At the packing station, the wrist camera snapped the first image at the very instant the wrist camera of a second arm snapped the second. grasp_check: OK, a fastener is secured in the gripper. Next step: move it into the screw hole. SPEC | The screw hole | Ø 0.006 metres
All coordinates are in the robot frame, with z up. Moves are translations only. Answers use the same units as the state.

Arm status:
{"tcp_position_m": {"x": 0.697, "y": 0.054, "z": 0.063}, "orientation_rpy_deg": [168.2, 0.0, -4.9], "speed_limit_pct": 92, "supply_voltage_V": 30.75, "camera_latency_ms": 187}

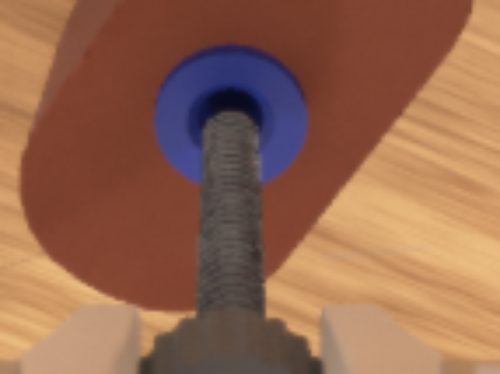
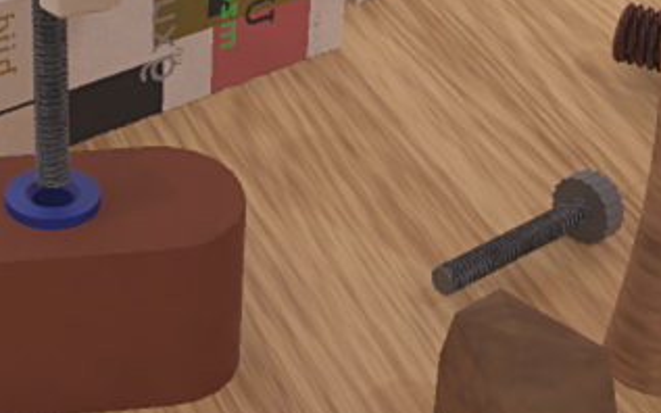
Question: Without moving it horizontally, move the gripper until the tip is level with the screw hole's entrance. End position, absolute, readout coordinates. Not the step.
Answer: {"x": 0.697, "y": 0.054, "z": 0.061}
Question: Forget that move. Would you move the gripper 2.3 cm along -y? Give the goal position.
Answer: {"x": 0.697, "y": 0.031, "z": 0.063}
